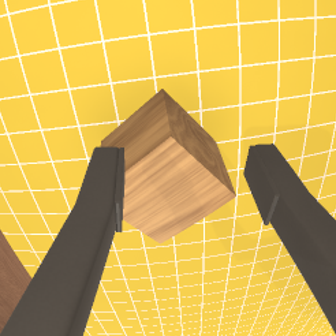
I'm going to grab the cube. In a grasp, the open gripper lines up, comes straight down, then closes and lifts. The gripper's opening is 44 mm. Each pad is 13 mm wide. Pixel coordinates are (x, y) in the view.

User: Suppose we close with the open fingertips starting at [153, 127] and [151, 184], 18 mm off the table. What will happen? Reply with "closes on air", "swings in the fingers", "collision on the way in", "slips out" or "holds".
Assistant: collision on the way in
